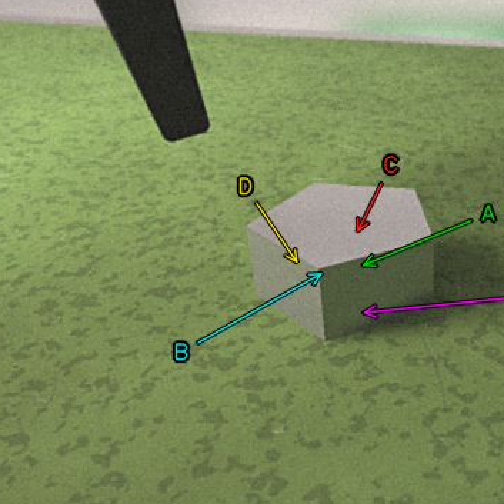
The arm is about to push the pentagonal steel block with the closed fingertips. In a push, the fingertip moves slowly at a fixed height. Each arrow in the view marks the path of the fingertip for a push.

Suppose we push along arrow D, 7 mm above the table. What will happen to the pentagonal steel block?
It slides, and turns counterclockwise by about 10° (seen from above).
